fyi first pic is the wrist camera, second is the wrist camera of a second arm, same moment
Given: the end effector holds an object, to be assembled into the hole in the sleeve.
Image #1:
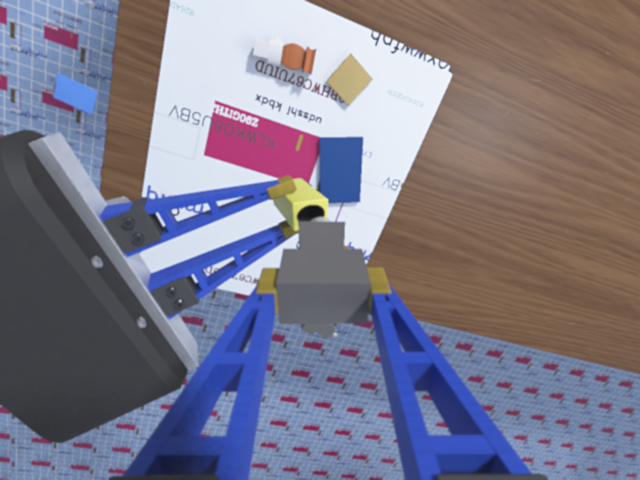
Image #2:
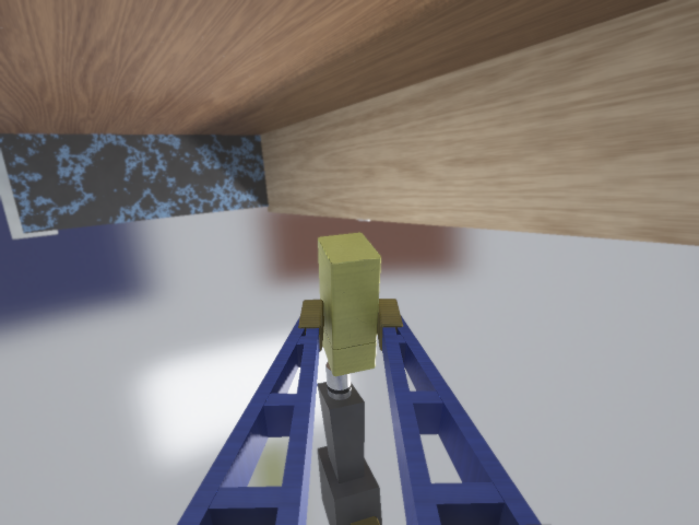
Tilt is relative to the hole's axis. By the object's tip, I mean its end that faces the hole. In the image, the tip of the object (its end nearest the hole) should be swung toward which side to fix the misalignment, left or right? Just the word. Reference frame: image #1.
left
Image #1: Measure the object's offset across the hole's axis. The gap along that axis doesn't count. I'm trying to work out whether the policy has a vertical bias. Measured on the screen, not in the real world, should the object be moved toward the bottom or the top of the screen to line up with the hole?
Top
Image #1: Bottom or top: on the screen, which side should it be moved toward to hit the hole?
top
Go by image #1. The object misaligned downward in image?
Yes
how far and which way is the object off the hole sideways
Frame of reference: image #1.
2.9 mm right
